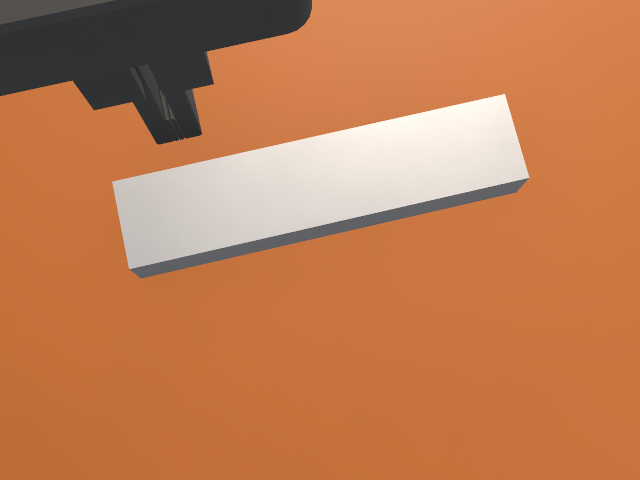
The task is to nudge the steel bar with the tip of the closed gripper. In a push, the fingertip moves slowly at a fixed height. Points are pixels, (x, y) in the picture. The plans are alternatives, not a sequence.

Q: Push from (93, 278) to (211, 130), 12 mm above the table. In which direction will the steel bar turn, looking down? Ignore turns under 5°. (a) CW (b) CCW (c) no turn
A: a

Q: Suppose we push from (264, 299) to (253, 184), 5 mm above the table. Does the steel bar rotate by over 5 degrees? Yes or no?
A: Yes
